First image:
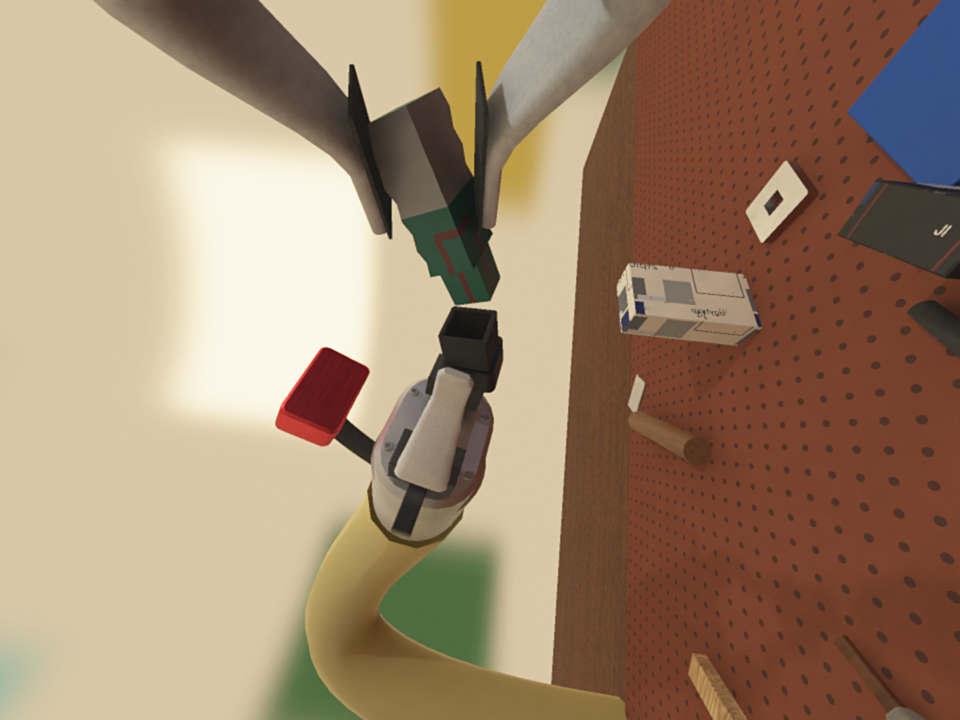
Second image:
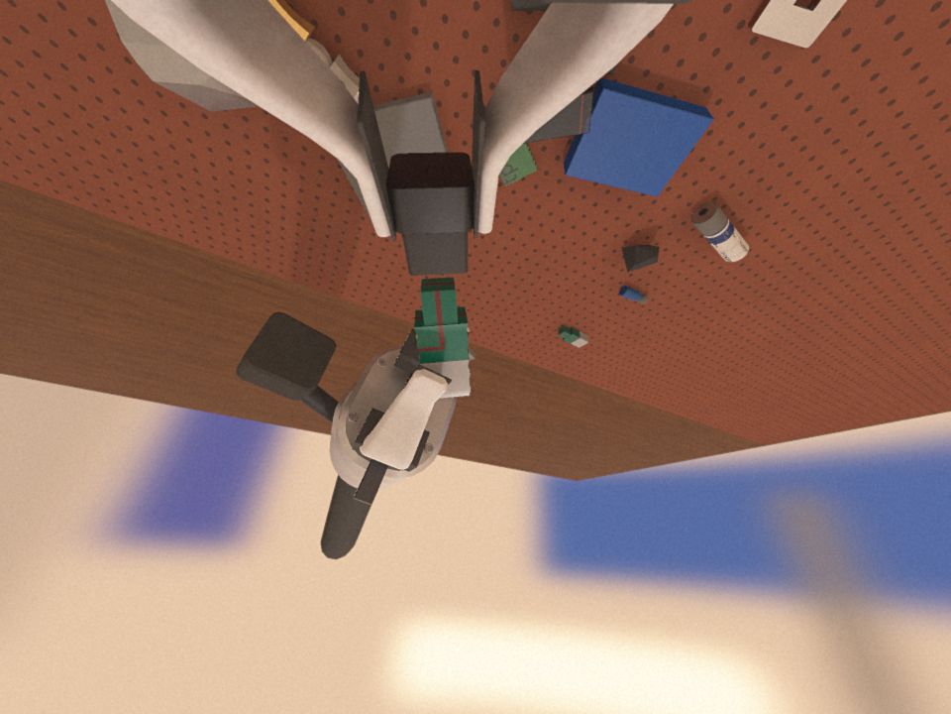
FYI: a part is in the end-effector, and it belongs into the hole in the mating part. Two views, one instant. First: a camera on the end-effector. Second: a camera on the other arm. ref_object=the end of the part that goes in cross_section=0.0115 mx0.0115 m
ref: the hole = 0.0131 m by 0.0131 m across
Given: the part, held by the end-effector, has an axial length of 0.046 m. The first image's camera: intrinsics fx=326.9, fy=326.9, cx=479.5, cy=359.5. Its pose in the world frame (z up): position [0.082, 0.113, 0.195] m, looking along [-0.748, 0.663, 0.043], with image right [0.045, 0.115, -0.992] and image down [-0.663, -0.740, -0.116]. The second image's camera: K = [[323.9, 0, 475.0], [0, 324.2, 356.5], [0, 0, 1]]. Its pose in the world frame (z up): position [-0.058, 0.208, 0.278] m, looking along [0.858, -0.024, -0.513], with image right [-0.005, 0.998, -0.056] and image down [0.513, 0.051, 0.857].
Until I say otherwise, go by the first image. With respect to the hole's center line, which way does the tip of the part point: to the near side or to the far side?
near side

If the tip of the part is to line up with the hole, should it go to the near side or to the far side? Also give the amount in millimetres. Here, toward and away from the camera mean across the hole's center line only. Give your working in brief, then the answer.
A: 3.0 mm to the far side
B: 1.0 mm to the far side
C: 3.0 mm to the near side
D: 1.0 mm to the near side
The first image: tip at [478, 292], hole at [468, 323]
The second image: tip at [437, 284], hole at [438, 256]
Let g be the gap along the axis, d the offset away from the first image's camera, and s the offset to the right in the first image
s ≈ 4.4 mm
In the first image it looks 8.7 mm out along the axis: 0.76 g + 0.65 d - 0.02 s = 8.7
In the second image it looks -1.1 mm across the axis (right is positive): 0.93 d + 0.38 s = -1.1
Solving: g = 14.1 mm, d = -3.0 mm
=> A

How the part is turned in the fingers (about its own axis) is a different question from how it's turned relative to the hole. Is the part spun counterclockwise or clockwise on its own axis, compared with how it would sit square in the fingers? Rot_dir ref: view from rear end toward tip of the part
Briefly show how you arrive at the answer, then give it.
Across its tip, its midline runs from [462, 294] to [495, 289]
Square in the fingers, that would run from [461, 298] to [495, 285]
So it's rolled about 24° clockwise
=> clockwise
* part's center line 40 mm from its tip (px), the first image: [414, 141]
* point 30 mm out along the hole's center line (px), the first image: [456, 238]
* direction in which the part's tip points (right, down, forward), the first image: [0.34, 0.69, 0.64]
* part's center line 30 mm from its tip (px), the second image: [444, 356]
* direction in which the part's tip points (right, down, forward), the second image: [-0.02, -0.81, -0.58]
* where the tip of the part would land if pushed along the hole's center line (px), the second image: [433, 246]
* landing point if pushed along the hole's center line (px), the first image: [482, 327]
